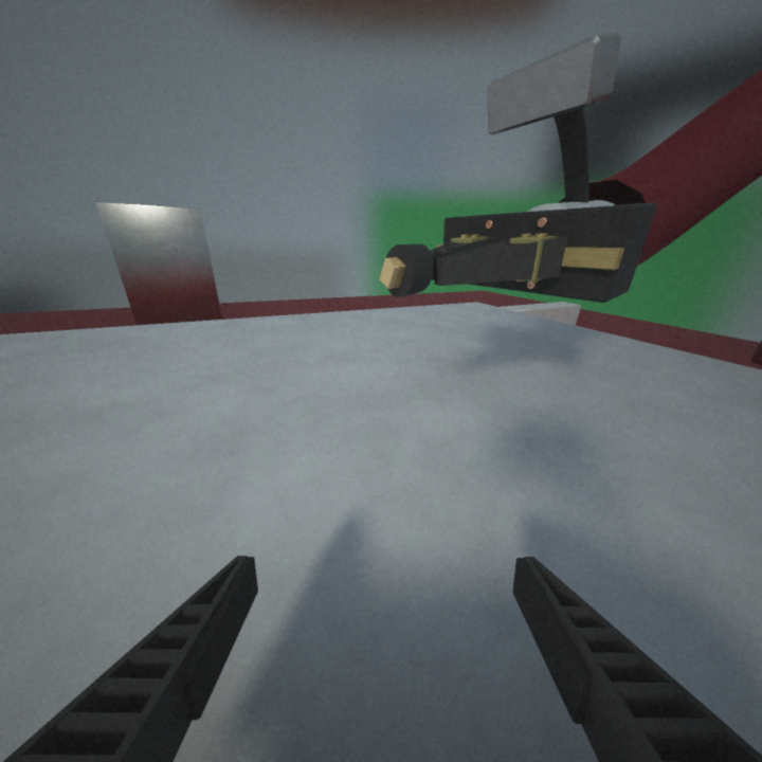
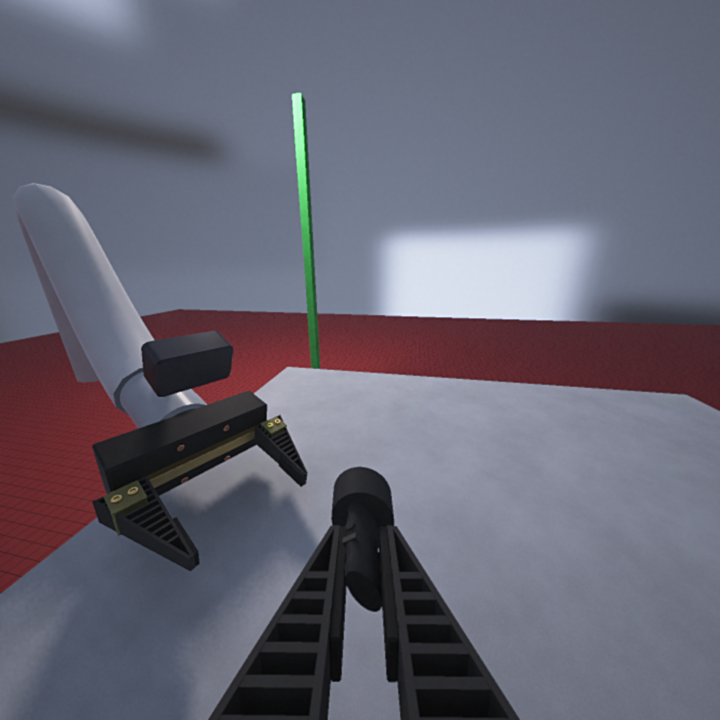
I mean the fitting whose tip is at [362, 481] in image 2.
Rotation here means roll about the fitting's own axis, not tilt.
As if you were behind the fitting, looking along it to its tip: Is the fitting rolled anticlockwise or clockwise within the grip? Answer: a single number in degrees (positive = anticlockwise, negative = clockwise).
28

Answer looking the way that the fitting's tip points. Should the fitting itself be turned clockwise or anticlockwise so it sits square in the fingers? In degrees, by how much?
Clockwise, 28°

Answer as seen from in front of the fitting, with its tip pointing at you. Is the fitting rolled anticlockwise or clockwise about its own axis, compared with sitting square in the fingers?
Clockwise

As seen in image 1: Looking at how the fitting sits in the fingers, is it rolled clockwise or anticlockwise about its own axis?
Clockwise
